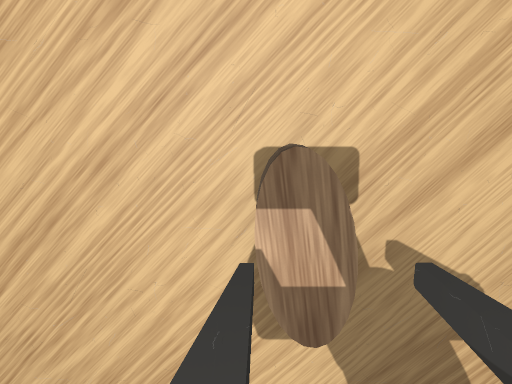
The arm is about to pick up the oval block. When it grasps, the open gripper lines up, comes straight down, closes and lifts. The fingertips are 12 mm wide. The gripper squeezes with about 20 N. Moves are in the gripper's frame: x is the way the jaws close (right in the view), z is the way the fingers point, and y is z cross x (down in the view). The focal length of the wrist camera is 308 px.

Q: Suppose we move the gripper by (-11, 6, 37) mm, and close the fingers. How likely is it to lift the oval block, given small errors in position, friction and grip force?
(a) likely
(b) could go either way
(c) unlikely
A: a

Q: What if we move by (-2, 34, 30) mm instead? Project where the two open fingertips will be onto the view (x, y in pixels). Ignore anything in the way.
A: (253, 303) and (379, 304)

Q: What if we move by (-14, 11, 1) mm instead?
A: (224, 294) and (380, 294)

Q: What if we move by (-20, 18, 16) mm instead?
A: (216, 292) and (356, 292)
